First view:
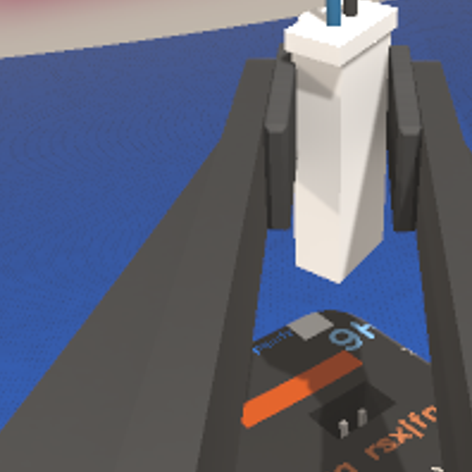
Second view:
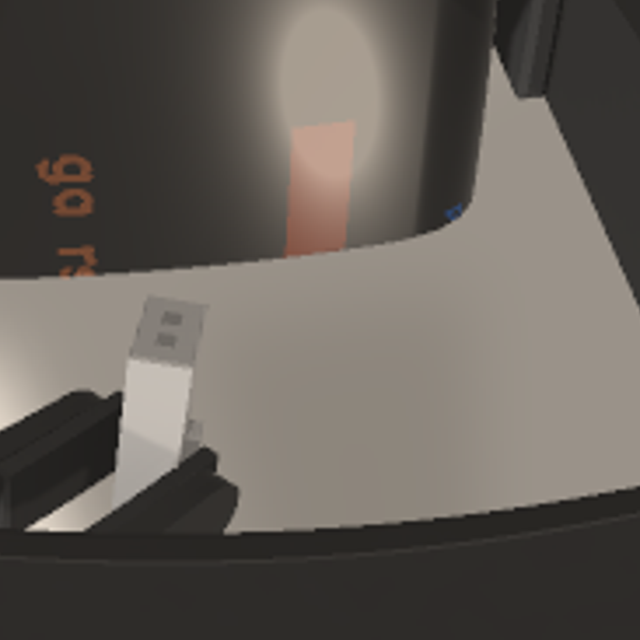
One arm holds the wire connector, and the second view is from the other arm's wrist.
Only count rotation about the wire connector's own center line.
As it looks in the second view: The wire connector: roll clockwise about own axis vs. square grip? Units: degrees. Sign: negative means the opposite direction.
-32
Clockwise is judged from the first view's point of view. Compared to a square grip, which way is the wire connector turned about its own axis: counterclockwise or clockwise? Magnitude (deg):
32° clockwise
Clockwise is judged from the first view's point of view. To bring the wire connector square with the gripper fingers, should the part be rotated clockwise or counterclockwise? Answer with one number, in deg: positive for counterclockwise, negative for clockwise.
32
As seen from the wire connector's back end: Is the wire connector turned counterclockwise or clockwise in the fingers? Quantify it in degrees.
32° clockwise
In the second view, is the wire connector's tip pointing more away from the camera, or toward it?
Toward
